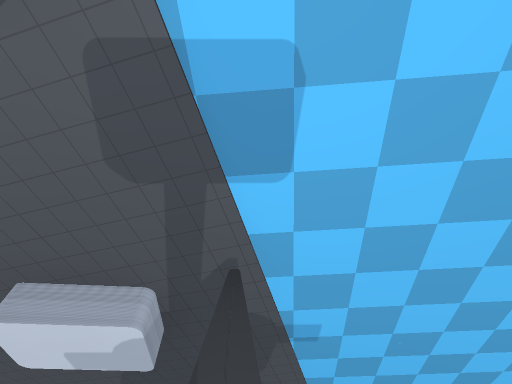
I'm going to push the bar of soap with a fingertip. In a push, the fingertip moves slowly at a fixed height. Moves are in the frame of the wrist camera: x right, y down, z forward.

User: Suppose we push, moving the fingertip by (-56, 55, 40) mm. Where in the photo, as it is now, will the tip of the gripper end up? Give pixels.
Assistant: (149, 341)

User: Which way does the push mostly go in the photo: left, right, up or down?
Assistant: left

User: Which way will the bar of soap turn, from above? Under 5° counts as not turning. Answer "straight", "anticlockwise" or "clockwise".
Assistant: clockwise

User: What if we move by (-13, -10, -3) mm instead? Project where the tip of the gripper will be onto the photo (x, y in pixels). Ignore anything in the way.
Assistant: (206, 252)

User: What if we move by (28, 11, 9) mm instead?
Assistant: (291, 288)
